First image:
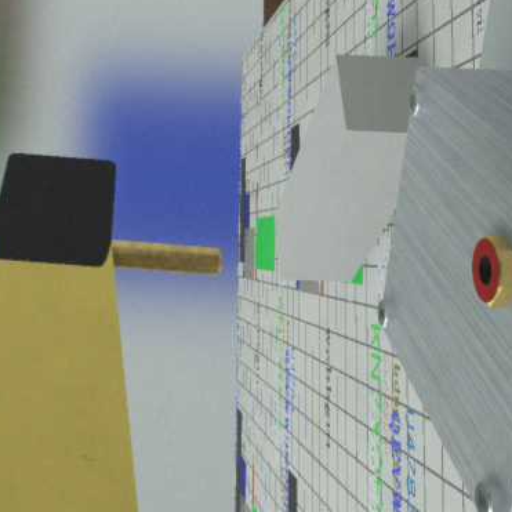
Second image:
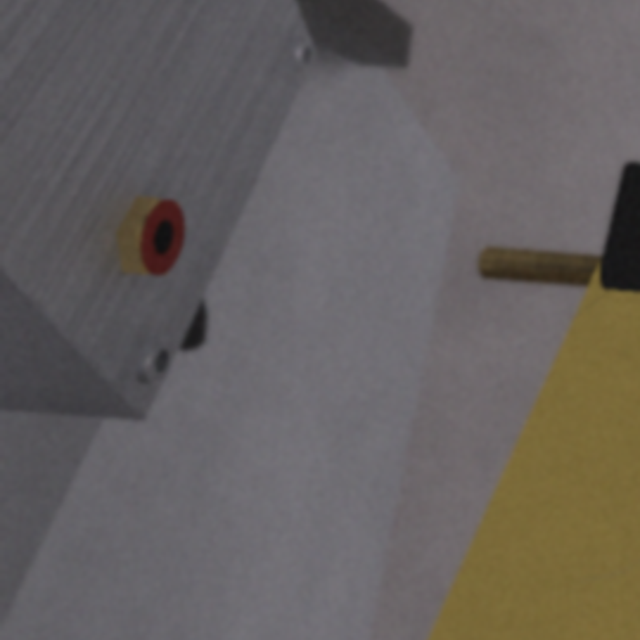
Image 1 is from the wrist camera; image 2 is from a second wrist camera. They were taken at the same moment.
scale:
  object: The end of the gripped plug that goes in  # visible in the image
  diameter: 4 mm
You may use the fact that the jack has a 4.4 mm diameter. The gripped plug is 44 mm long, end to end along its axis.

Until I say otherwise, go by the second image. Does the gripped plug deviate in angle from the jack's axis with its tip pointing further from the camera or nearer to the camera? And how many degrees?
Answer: 2 degrees nearer
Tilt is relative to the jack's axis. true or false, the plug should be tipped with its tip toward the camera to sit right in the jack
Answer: false
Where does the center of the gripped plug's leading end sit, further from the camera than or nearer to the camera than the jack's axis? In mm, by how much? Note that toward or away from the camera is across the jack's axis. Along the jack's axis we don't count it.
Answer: 0.4 mm nearer
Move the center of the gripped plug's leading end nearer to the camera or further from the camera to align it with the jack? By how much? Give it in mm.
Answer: 0.4 mm further
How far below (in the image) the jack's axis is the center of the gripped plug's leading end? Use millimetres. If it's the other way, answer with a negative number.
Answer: 0.3
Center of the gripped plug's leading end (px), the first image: [221, 262]
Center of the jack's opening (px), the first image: [485, 270]
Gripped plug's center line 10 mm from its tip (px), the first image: [152, 256]
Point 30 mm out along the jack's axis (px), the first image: [281, 262]
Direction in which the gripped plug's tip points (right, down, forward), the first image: [1.00, 0.08, 0.01]
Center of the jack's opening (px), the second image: [163, 237]
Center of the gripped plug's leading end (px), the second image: [480, 262]
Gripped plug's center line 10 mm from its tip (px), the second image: [563, 268]
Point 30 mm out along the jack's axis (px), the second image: [408, 254]
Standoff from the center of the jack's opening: 38.9 mm
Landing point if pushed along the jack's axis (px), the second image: [161, 239]
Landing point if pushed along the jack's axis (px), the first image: [486, 272]
